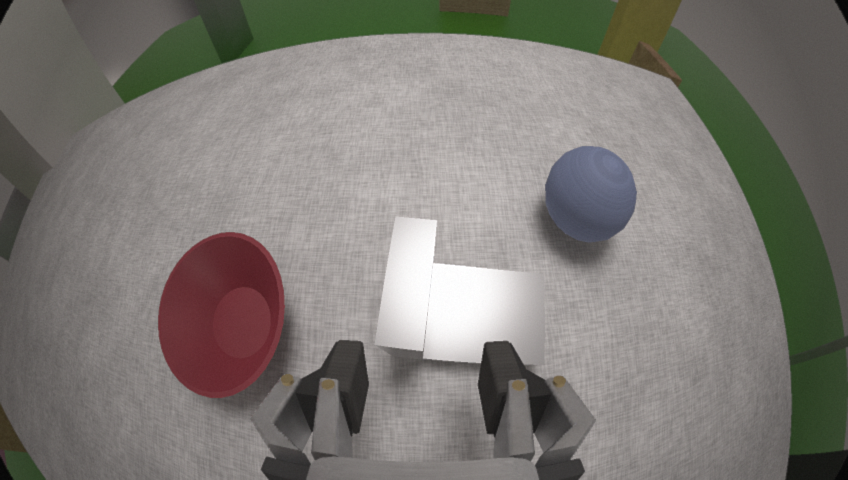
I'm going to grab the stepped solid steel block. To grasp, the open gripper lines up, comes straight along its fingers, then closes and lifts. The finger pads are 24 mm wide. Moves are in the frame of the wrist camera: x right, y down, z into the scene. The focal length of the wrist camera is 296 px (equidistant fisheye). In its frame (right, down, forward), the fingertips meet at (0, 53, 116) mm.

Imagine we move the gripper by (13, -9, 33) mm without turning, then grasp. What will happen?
A finger hits the stepped solid steel block on the way in.

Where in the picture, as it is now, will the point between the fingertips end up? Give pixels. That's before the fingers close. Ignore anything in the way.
(448, 323)
